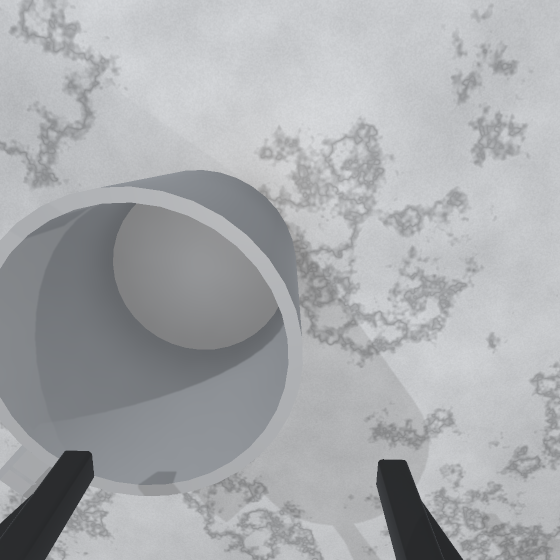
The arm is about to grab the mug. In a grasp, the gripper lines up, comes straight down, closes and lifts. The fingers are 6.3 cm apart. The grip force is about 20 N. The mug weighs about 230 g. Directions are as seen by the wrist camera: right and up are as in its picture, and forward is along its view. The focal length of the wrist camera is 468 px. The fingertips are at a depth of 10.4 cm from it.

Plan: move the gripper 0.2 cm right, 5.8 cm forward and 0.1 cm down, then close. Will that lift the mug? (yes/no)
no

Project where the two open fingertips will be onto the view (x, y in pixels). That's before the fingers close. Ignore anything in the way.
(165, 401) and (346, 406)

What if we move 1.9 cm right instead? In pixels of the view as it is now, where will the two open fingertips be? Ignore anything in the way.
(180, 464) and (463, 472)
